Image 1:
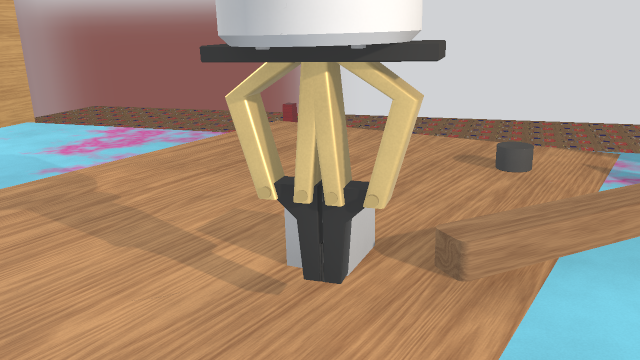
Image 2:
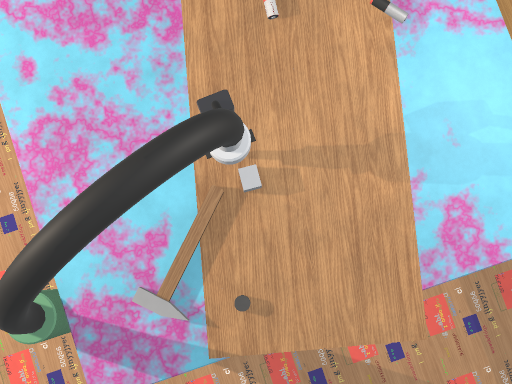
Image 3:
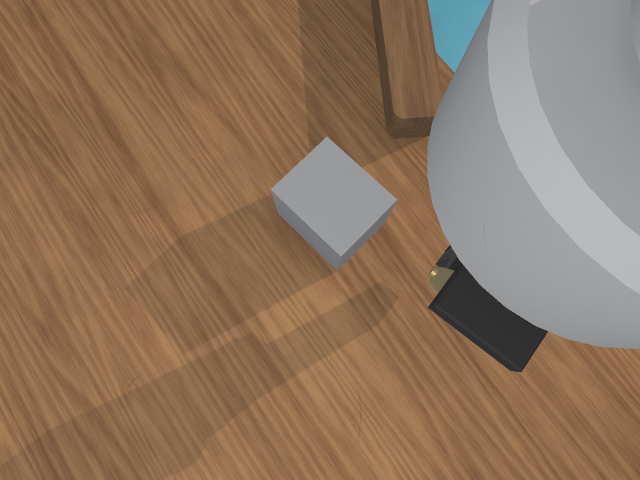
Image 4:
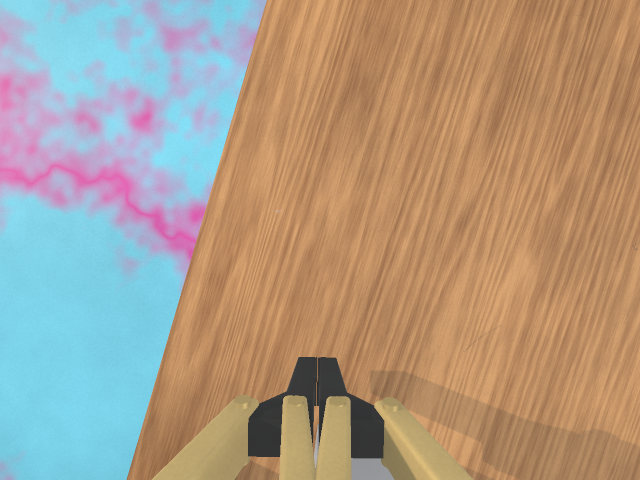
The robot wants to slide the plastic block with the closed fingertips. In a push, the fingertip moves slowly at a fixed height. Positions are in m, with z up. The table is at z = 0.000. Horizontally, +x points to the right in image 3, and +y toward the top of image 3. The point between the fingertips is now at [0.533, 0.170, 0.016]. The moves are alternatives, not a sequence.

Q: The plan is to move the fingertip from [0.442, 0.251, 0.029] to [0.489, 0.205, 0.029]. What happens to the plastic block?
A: It slides, and turns clockwise by about 25° (seen from above).

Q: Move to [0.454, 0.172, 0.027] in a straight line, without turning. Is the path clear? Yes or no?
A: No

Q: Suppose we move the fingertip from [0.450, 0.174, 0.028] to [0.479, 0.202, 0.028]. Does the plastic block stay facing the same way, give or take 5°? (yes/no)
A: no

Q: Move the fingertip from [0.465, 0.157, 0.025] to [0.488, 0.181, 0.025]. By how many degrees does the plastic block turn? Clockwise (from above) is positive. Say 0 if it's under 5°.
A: -33

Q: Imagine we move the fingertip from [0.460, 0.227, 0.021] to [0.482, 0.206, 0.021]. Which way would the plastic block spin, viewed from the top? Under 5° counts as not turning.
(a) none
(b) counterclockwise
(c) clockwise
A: c

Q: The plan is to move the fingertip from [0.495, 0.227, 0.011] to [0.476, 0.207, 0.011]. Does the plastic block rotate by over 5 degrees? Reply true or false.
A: true

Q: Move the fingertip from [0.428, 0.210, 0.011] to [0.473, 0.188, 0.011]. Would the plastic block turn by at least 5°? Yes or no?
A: Yes

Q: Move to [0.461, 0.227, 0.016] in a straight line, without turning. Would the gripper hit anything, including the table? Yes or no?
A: Yes

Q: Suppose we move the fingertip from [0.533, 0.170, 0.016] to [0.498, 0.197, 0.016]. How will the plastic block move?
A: It slides, and turns counterclockwise by about 15° (seen from above).

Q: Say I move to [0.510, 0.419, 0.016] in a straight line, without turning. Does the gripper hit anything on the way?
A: Yes.

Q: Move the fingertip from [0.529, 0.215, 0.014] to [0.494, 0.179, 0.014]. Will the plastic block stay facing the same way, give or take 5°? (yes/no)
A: no

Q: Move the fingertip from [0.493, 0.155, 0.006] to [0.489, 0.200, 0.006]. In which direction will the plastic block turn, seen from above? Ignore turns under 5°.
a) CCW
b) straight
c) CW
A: a

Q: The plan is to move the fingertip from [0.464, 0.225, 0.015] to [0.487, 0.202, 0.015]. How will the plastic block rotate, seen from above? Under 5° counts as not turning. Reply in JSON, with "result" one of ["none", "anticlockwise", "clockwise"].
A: {"result": "clockwise"}
